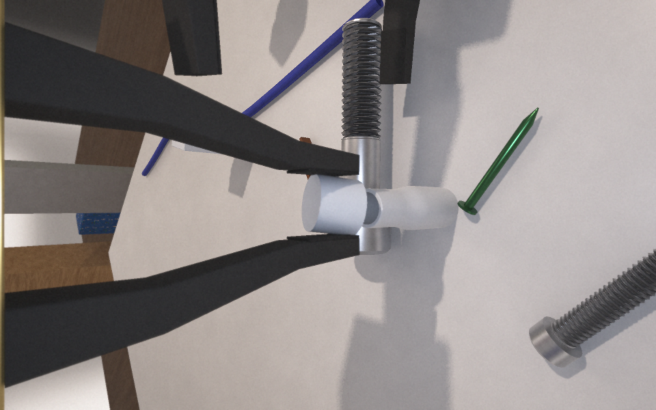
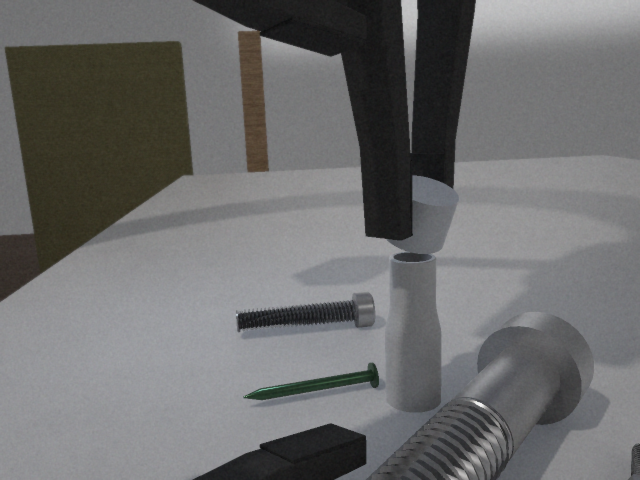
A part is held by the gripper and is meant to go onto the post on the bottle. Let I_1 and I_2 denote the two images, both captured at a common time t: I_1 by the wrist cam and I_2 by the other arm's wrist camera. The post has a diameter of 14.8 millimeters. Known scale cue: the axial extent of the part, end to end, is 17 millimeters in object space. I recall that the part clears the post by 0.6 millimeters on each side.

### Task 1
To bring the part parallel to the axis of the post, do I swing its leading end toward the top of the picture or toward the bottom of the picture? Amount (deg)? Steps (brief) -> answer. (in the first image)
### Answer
Leading end at (354, 207)
10 mm back along its center line: (328, 204)
If it were straight, that would be at (333, 207)
The difference has a component of 3.3 px toward the top of the picture
At about 2.9 px/mm, that's 3.3 / 2.9 = 1.1 mm
Its back end leans asin(1.1 / 10) = 6° that way, so its leading end points toward the bottom of the picture
Answer: up, 6°
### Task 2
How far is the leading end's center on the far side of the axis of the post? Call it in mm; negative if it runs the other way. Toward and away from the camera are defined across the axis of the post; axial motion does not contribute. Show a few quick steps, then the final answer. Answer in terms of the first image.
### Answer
The first image: leading end at (354, 207), post at (366, 208)
The second image: leading end at (411, 237), post at (412, 256)
Let g be the gap along the axis, d the offset away from the first image's camera, and s the offset downward in the first image
s ≈ -0.2 mm
In the first image it looks 4.3 mm out along the axis: 0.67 g + 0.74 d = 4.3
In the second image it looks 6.2 mm out along the axis: 0.97 g - 0.12 d + 0.23 s = 6.2
Solving: g = 6.4 mm, d = 0.0 mm
Answer: 0.0
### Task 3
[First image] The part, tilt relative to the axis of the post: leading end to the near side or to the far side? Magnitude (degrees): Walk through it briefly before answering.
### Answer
If it were straight, the part would be seen about 44° from end-on
It's seen about 65° from end-on
Its back end leans 65 - 44 = 21° to the far side, so its leading end points to the near side
Answer: near side, 21°
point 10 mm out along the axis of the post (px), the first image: (347, 208)
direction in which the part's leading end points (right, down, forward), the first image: [0.93, 0.11, 0.36]
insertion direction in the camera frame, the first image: [0.74, 0.00, 0.67]
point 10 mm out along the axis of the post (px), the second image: (412, 226)
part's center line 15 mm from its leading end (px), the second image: (424, 194)
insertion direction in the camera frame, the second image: [0.04, 0.97, 0.22]
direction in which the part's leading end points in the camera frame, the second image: [-0.18, 0.85, 0.50]
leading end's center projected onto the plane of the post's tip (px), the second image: (412, 257)
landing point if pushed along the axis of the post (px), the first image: (366, 207)
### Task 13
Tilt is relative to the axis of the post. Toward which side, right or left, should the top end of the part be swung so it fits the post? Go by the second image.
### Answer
left
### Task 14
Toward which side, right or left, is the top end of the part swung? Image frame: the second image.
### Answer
right
